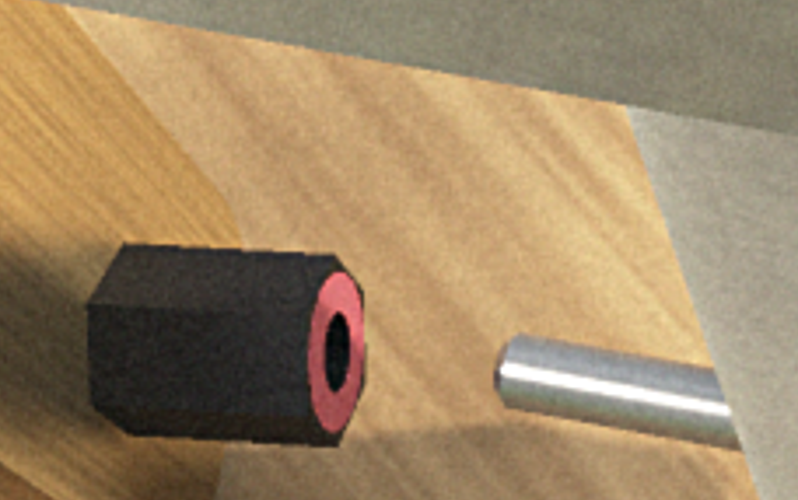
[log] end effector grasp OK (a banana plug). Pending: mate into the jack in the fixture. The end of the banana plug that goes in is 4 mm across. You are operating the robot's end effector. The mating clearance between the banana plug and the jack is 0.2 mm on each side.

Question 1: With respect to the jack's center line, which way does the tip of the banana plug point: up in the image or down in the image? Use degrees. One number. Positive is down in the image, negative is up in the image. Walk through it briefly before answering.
Tip at (502, 367)
10 mm back along its center line: (692, 403)
If it were straight, that would be at (696, 379)
The difference has a component of 24.4 px down in the image
At about 19.61 px/mm, that's 24.4 / 19.61 = 1.2 mm
Its rear end leans asin(1.2 / 10) = 7° that way, so its tip points up in the image
=> -7
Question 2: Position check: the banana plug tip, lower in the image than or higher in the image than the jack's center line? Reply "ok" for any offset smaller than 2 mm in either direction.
ok
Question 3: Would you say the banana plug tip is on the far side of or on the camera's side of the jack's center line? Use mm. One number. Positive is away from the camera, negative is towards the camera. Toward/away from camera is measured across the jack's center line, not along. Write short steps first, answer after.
Tip at (502, 367), jack at (336, 352)
Gap along the axis ≈ 10.8 mm
Pushed straight in, it lands at (294, 355)
Its miss has a component of 42.5 px towards the camera
Scale that way ≈ 6.58 px/mm
Offset = 42.5 / 6.58 = 6.5 mm
=> -6.5
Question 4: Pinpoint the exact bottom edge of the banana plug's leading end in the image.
(497, 394)
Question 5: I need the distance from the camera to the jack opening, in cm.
12.8 cm
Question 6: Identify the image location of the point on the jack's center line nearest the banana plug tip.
(534, 363)
